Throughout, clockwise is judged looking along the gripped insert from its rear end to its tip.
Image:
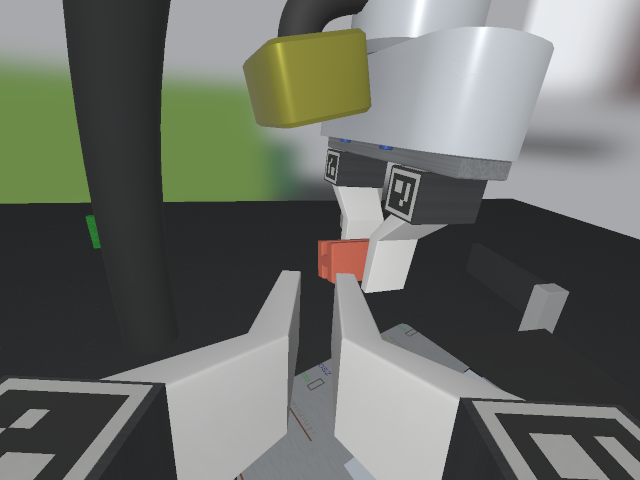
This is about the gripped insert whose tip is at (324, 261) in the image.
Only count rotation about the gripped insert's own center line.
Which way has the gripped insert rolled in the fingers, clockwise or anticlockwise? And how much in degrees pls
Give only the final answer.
17.5 deg clockwise
